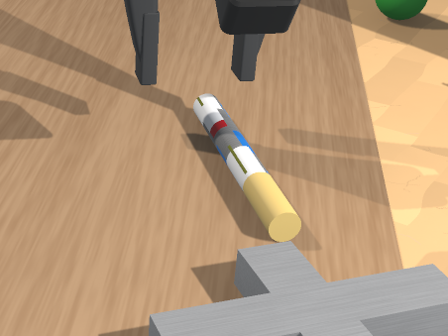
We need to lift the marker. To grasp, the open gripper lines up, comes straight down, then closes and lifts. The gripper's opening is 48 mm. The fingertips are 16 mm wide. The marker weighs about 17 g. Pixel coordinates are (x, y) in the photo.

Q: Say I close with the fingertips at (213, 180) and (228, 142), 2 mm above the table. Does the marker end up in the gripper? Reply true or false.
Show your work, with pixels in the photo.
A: Way in: a finger hits the marker at (219, 112).
Answer: false
